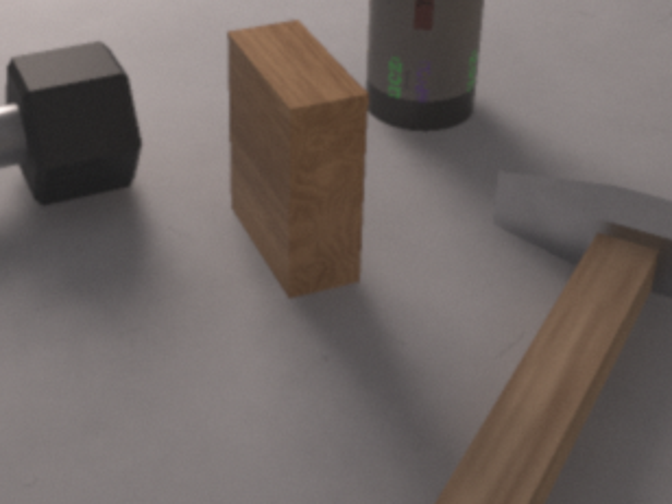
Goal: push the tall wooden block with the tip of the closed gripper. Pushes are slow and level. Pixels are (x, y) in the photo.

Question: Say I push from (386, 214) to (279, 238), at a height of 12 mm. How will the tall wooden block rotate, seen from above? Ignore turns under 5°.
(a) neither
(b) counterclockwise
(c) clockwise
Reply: c
